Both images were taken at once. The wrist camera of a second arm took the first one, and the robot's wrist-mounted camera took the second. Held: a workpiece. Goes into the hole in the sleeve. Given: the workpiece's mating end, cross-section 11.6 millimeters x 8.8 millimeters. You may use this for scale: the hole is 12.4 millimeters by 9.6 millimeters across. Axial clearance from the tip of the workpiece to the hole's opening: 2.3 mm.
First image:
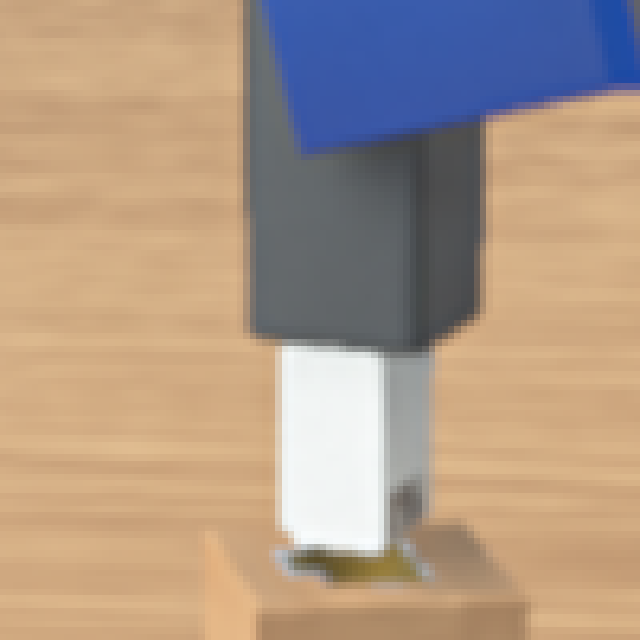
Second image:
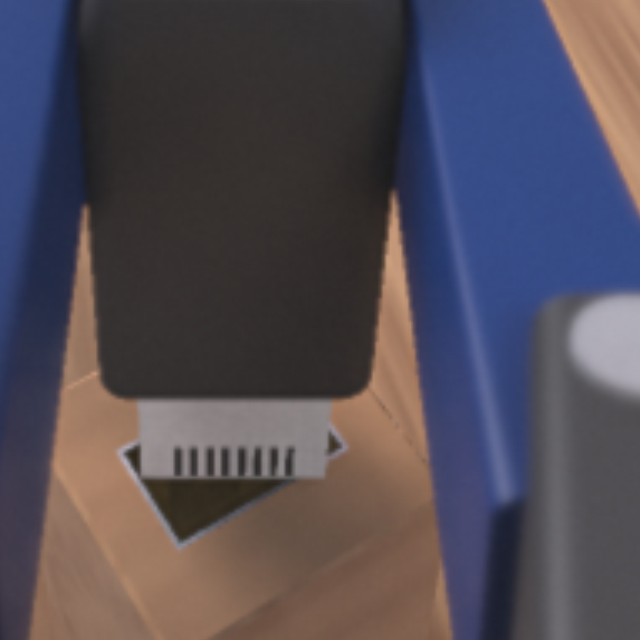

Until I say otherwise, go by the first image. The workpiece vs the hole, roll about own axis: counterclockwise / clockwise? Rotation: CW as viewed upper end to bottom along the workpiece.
Clockwise

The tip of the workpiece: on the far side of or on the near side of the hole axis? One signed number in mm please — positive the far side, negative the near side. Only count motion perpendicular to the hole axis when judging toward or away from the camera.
0.0

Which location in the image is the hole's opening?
[363, 560]

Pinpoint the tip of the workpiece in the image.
[364, 531]

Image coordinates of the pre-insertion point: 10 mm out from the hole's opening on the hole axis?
[365, 428]

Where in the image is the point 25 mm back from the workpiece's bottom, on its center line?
[366, 189]

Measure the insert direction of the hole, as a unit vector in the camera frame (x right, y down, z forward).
[-0.04, 0.90, 0.44]

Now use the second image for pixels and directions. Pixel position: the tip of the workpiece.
[233, 432]

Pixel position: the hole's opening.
[233, 450]

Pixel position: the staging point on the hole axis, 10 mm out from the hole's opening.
[233, 367]

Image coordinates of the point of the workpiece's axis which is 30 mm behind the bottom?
[239, 138]

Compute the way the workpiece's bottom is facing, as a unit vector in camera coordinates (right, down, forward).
[-0.03, 0.73, 0.68]

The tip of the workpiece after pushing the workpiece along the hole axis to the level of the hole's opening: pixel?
[233, 450]

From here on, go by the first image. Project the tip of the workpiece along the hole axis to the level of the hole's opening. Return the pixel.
[363, 560]
